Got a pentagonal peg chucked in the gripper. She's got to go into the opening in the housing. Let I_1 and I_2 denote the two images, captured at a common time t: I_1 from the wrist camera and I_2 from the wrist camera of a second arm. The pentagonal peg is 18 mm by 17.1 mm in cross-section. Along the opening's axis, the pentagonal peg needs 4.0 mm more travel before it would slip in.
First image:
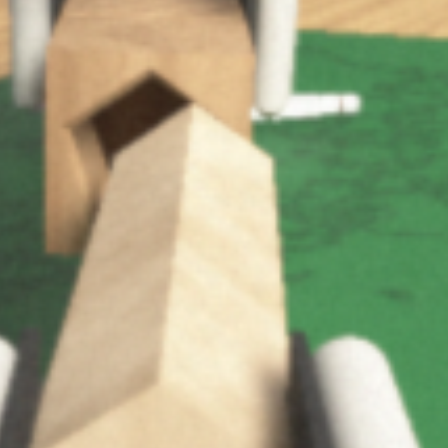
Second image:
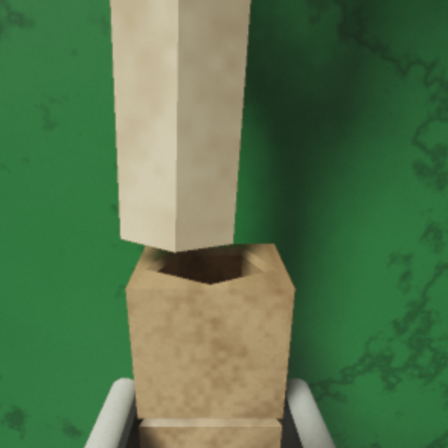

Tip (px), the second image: [177, 236]
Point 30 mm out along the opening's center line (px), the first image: [142, 245]
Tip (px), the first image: [192, 181]
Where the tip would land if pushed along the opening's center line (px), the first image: [192, 171]

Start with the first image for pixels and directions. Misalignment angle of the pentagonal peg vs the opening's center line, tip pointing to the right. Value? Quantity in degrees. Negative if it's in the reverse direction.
3

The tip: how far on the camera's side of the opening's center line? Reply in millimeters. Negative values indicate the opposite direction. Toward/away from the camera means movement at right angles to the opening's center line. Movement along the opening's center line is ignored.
-2
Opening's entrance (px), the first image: [147, 158]
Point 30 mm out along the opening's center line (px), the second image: [210, 46]
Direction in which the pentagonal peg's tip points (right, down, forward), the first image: [0.08, -0.38, 0.92]
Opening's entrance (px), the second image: [210, 262]
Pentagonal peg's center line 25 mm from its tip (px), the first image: [184, 258]
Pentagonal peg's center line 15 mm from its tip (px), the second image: [179, 136]
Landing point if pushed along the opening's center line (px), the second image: [178, 260]

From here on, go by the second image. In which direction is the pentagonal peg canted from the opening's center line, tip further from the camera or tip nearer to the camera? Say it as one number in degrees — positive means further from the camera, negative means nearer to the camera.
0
